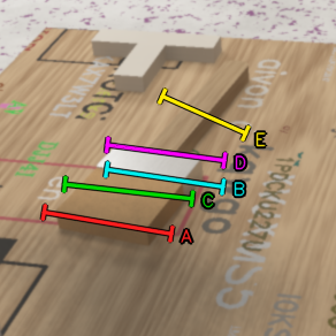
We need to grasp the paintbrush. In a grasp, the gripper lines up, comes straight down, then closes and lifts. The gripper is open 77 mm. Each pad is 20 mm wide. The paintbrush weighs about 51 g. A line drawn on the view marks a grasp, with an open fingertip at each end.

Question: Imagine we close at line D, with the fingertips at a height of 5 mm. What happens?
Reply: It's held firmly, and lifts cleanly.
